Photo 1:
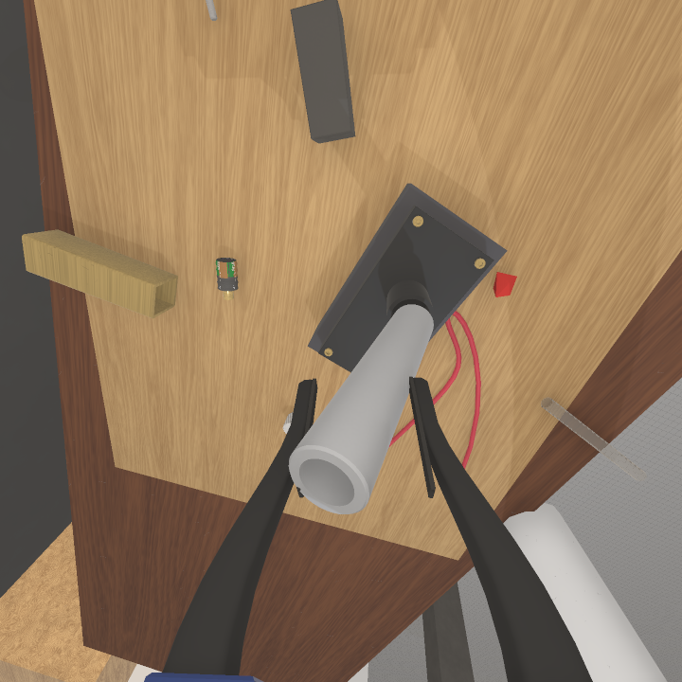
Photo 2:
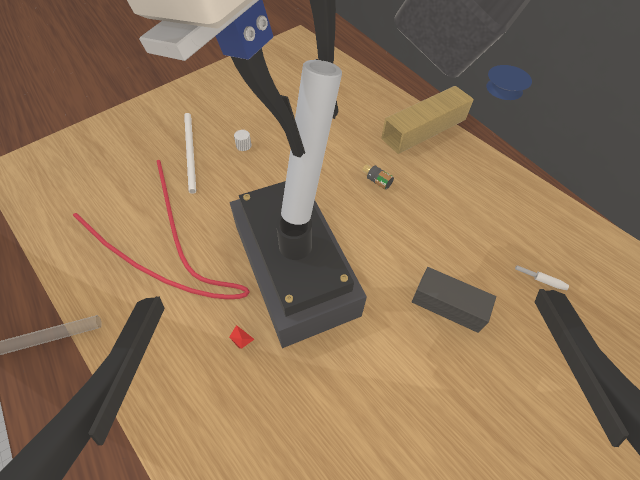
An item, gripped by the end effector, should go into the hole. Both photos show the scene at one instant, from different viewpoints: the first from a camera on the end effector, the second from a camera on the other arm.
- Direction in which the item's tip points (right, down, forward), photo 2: [-0.18, 0.70, 0.69]
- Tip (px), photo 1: (412, 324)
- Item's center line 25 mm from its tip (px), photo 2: (301, 184)
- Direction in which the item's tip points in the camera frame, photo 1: [0.38, -0.40, 0.83]
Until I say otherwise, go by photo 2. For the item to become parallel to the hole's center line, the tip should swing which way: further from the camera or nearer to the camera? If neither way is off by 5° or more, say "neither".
Further
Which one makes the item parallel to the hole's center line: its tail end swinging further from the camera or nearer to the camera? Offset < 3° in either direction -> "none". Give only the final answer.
Nearer
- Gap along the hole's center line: 13 mm
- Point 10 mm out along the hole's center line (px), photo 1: (411, 325)
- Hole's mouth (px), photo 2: (294, 224)
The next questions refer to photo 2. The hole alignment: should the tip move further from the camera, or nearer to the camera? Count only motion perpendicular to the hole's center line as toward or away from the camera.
Further
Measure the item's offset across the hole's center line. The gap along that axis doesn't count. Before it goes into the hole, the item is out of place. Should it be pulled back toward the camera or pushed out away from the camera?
Pushed out
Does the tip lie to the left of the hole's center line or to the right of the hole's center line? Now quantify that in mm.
2 mm right
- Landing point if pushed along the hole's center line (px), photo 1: (410, 314)
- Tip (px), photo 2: (296, 214)
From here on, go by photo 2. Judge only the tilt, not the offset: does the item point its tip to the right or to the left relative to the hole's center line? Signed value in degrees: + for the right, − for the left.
-10
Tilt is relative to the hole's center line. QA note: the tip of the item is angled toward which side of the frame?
Left
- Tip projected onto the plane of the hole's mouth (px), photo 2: (296, 225)
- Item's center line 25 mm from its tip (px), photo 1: (400, 345)
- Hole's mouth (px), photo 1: (410, 317)
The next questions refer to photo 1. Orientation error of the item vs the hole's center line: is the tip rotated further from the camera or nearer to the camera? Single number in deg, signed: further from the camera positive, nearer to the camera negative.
4
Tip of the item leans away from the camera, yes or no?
Yes
